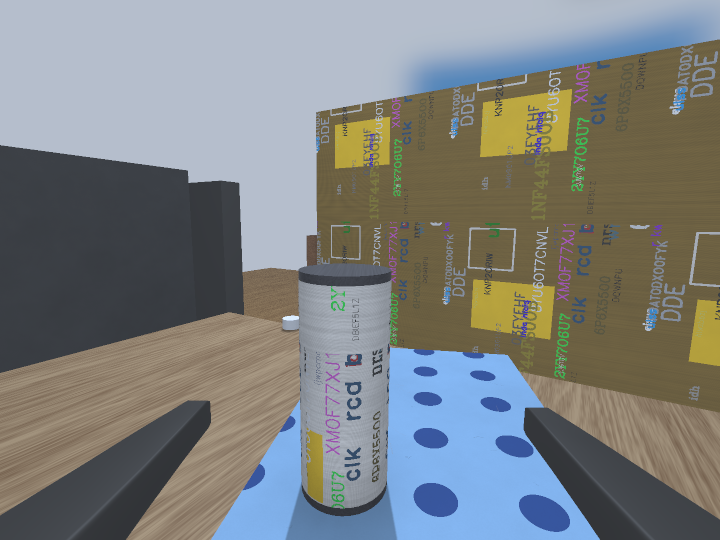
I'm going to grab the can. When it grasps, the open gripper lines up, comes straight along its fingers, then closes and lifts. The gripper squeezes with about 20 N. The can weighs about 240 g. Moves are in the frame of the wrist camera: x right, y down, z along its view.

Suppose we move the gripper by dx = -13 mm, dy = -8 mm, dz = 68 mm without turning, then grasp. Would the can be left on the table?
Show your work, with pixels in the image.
Open fingertips: [239, 344] and [439, 348]
Their height above the table: 95 mm
Way in: clear.
The fingers overlap it by 6 mm from their tips.
They only catch its edge, so the first finger pushes it aside.
Answer: Yes.
